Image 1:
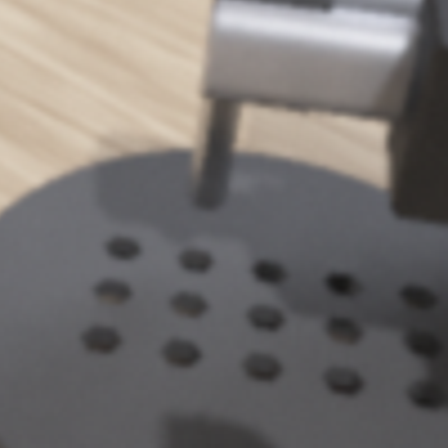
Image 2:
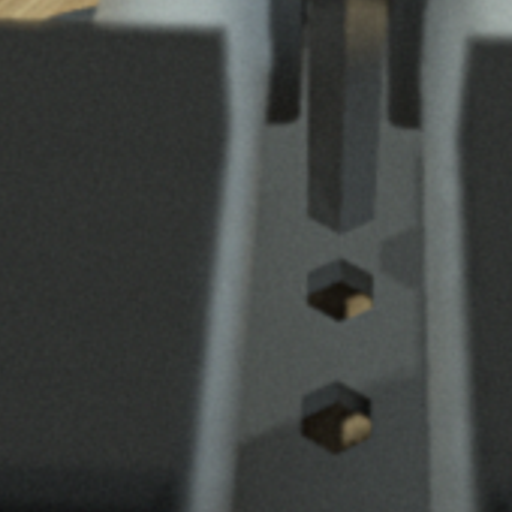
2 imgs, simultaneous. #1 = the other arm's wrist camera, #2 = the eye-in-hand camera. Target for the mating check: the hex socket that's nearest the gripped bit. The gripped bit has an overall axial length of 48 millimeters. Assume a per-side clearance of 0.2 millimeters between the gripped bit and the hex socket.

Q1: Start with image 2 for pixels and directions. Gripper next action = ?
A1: It's lined up and straight, so guide it straight in.
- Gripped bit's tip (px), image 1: [205, 201]
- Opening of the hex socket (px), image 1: [195, 260]
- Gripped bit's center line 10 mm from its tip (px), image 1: [214, 150]
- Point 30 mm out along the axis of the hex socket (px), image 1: [219, 109]
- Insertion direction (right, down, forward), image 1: [-0.07, 0.81, 0.58]
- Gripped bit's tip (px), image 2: [341, 205]
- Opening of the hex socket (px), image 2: [339, 289]
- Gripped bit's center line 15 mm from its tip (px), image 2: [344, 86]
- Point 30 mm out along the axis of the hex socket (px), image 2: [347, 62]
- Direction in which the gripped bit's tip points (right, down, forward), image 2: [0.00, 0.73, 0.68]
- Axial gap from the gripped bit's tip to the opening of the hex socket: 12.4 mm
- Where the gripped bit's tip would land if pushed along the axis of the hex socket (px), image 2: [338, 290]
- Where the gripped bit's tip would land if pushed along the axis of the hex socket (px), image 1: [196, 260]
